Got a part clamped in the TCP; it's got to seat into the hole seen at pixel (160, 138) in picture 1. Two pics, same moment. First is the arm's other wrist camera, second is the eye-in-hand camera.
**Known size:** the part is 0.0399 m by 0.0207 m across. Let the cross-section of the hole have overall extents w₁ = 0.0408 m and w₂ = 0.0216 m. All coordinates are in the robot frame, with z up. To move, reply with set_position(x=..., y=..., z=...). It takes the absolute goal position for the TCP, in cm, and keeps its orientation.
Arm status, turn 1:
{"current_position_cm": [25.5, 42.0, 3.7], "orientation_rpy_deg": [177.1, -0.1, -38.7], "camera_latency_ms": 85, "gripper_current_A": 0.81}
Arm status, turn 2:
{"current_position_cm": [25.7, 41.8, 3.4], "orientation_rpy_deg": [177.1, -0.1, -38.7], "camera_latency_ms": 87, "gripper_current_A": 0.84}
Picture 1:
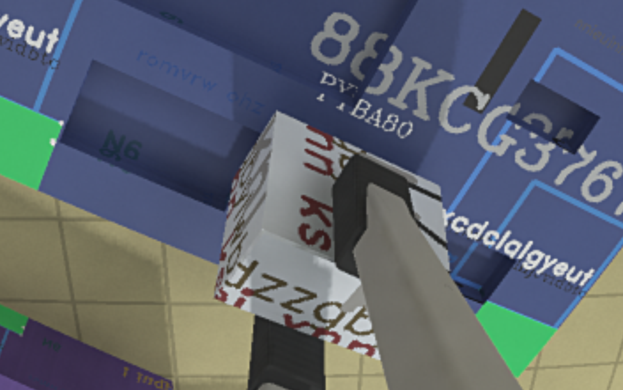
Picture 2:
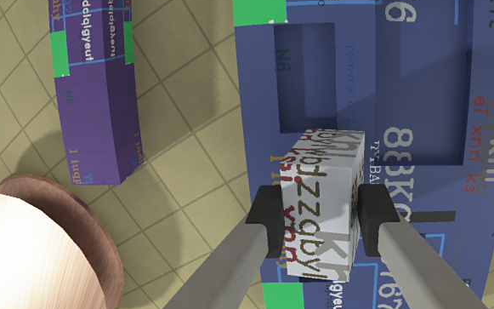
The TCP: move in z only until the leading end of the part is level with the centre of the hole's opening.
set_position(x=25.7, y=41.8, z=2.9)

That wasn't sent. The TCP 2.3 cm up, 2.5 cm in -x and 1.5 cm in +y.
set_position(x=23.2, y=43.3, z=5.7)

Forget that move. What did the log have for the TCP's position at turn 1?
[25.5, 42.0, 3.7]
